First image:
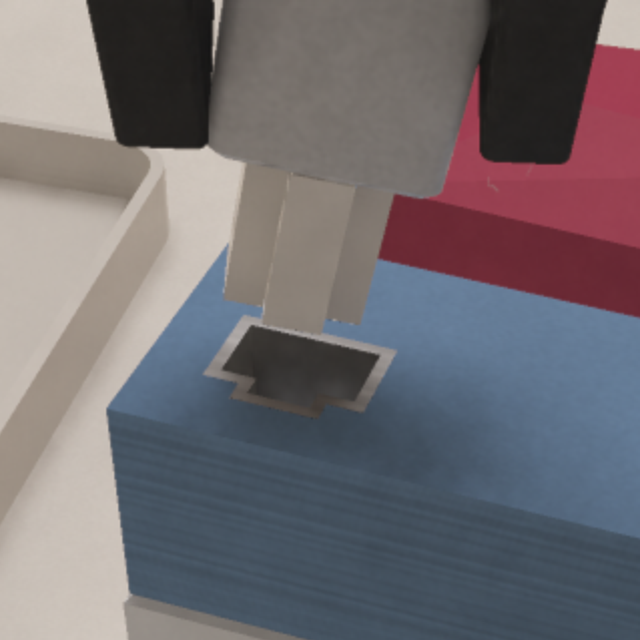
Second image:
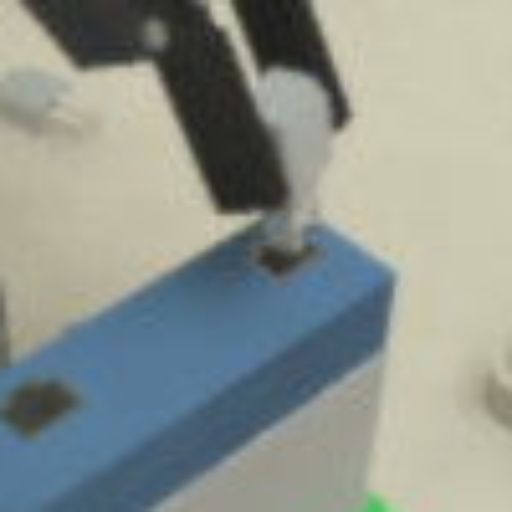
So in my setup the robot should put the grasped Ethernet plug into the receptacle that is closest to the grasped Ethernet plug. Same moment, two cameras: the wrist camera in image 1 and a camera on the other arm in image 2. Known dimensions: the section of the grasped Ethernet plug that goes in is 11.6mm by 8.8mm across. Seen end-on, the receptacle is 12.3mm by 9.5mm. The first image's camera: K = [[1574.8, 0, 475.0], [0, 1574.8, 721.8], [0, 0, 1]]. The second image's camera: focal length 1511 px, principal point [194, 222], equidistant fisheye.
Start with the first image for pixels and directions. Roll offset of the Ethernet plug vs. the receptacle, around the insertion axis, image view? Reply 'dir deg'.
ccw 18.7

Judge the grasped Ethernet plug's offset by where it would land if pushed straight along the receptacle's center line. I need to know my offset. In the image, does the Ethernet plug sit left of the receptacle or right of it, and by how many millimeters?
Left of it, 1 mm

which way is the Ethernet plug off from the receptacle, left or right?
left

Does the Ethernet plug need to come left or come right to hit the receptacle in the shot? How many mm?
Right, 1 mm

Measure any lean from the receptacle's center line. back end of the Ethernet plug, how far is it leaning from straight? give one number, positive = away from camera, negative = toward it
-5.1°

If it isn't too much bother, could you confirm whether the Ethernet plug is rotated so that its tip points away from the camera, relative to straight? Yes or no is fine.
Yes

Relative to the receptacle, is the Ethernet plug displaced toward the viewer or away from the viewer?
Away from the viewer

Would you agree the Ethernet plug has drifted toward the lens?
No

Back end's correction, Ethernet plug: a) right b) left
b

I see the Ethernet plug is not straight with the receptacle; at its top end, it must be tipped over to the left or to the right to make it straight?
It must be tipped to the left.
